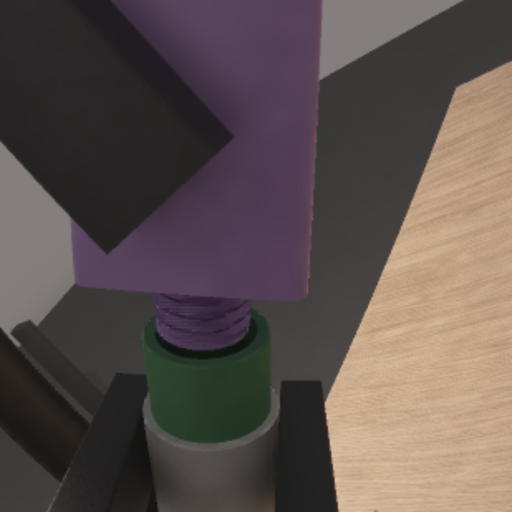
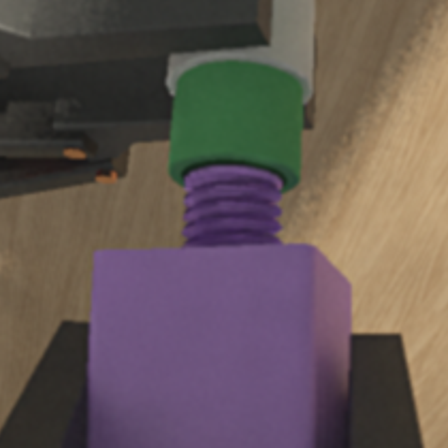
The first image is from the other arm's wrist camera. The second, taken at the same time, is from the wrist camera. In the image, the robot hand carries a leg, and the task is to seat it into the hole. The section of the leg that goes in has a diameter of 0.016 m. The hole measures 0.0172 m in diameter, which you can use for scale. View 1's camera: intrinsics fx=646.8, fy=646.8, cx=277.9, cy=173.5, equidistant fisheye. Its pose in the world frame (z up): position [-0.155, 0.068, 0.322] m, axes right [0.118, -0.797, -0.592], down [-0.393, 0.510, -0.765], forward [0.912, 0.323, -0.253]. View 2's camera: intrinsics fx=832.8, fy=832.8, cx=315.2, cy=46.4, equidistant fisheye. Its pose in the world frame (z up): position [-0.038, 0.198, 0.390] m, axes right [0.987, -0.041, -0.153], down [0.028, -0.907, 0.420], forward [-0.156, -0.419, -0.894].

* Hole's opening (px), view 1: [205, 329]
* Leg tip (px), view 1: [202, 326]
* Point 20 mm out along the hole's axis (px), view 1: [199, 219]
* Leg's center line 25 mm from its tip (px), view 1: [202, 184]
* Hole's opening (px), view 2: [233, 178]
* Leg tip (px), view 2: [233, 180]
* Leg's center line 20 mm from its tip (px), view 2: [230, 304]
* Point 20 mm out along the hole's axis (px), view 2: [227, 300]
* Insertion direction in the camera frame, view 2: [0.02, -0.87, 0.49]
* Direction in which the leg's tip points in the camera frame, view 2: [-0.01, -0.89, 0.45]
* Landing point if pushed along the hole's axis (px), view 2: [233, 177]
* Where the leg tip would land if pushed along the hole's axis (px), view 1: [203, 329]

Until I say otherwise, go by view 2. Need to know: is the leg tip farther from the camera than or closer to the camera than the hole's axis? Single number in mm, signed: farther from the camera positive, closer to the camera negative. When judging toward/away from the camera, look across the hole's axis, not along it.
-0.5

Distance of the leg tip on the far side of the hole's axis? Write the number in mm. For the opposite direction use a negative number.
-0.5

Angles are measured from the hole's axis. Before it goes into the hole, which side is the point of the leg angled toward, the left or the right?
It's angled toward the left.

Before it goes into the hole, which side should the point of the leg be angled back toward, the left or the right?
It should be angled back toward the right.

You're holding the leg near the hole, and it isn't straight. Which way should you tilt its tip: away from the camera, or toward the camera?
away

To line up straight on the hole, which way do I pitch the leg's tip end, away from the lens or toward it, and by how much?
Away from the lens, 2°

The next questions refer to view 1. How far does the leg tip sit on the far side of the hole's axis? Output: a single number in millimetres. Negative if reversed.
0.2

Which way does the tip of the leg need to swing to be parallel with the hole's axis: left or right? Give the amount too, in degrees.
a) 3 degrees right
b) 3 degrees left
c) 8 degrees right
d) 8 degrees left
a

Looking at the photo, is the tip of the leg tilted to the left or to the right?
To the left.
